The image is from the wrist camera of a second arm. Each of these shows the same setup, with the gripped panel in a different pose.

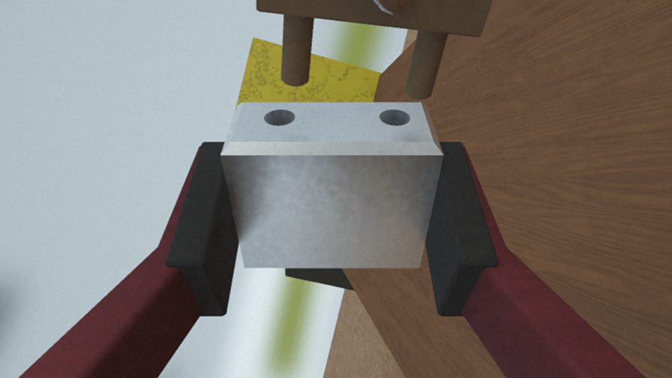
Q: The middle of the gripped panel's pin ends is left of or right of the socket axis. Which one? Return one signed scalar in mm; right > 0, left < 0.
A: +3.8
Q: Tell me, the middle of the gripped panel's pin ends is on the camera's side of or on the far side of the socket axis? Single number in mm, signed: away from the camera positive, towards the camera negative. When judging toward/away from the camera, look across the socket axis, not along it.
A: -1.5
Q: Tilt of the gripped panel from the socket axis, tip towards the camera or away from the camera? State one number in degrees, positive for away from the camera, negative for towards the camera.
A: -4
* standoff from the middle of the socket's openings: 7.6 mm

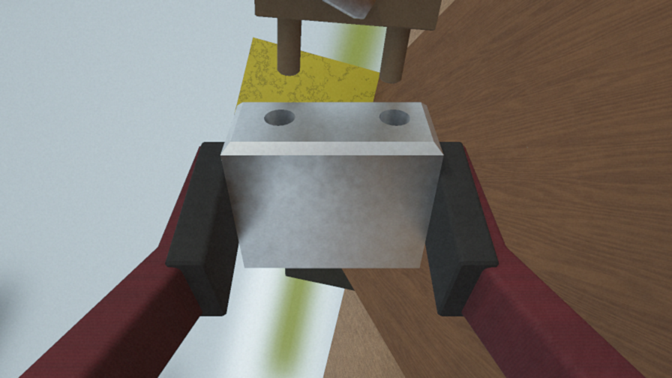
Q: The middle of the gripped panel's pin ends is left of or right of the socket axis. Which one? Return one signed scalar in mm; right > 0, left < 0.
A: +0.4
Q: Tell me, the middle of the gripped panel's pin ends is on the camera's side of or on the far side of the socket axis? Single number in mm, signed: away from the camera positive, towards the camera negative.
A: +16.6
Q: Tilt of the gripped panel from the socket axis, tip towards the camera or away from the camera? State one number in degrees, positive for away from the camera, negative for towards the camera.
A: -3
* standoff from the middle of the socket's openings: 1.3 mm

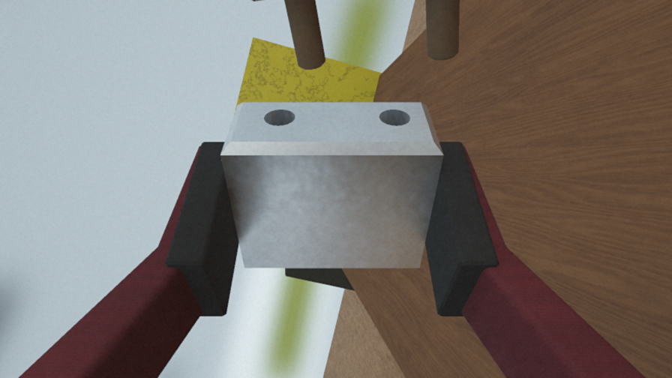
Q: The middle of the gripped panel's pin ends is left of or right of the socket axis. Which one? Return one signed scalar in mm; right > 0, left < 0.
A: +7.0
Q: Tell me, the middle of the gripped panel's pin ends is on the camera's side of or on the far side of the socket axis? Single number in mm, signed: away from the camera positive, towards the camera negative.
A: -2.3
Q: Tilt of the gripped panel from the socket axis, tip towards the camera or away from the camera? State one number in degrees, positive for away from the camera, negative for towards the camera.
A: -4
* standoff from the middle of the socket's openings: 13.8 mm

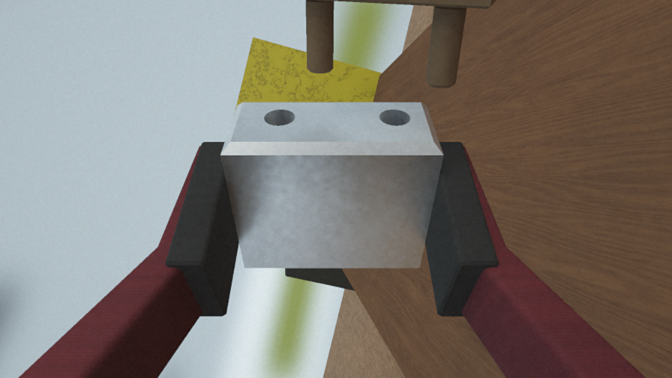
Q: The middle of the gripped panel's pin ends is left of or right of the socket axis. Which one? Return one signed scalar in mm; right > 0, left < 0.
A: +7.7
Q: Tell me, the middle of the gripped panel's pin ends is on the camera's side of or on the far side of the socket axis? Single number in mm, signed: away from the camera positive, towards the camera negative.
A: -1.0
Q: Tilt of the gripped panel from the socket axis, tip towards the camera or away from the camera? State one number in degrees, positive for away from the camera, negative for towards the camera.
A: -12
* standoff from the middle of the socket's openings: 9.8 mm

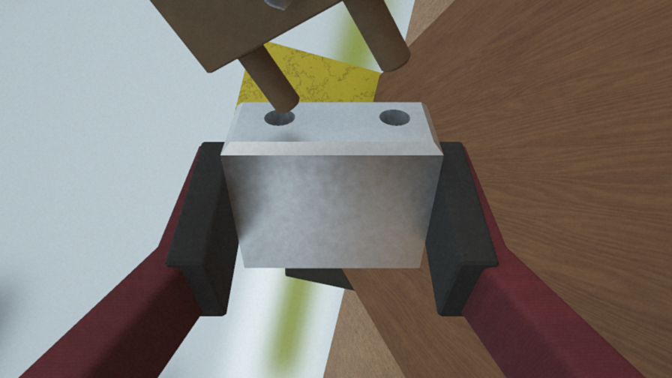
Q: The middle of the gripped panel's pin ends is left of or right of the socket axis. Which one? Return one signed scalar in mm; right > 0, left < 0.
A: +0.2
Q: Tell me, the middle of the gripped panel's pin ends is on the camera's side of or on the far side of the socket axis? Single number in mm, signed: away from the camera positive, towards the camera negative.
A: -7.6
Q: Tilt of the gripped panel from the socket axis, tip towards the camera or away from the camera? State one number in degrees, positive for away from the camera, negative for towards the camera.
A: -6
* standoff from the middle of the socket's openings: 10.8 mm

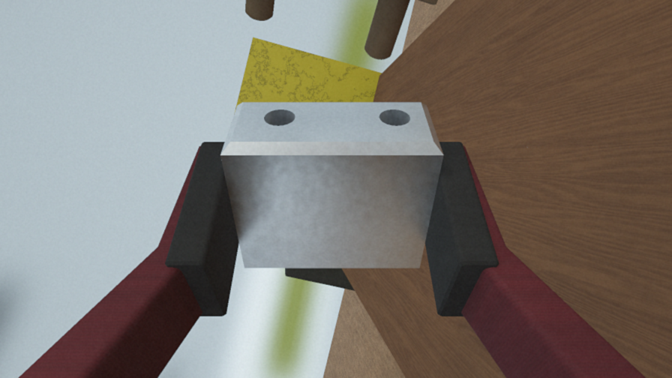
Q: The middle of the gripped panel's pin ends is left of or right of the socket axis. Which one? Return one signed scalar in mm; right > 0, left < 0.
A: -3.8
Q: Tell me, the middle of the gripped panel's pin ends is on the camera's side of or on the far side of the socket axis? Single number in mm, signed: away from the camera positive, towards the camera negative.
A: +4.8
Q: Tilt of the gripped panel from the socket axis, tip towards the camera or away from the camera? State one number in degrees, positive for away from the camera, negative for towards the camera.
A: +7
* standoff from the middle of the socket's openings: 15.9 mm

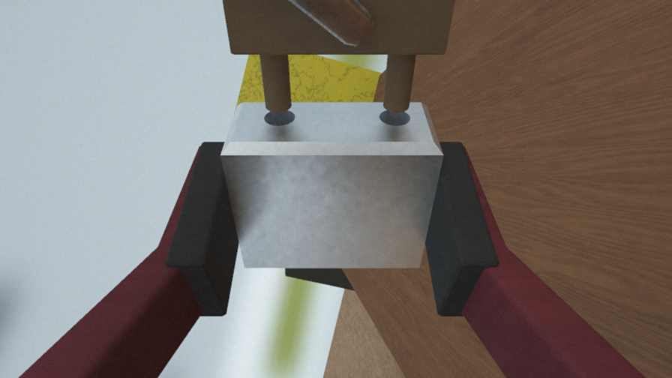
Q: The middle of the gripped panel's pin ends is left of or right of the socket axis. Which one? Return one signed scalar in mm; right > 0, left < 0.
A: 0.0
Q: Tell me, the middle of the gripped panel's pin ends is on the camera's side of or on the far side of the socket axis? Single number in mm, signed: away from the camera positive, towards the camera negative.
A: 0.0
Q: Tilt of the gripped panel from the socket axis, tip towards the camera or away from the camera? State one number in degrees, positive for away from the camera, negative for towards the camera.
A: 0
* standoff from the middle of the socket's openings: 2.2 mm

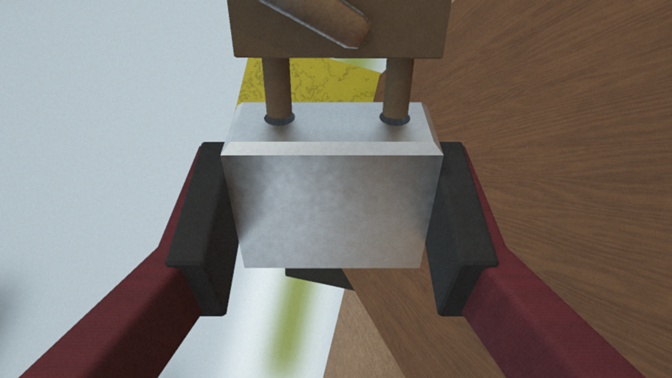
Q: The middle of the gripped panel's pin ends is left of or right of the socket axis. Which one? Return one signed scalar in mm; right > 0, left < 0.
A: 0.0
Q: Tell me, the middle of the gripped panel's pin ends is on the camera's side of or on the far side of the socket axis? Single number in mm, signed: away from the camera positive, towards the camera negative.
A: +0.1
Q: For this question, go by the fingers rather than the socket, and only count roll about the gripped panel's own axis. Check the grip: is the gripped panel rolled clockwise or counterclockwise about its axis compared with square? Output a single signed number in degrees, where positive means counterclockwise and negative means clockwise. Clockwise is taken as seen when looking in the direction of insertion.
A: +1
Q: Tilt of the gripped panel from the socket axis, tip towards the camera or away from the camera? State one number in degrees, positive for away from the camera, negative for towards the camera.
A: -6
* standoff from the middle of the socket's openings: 0.4 mm
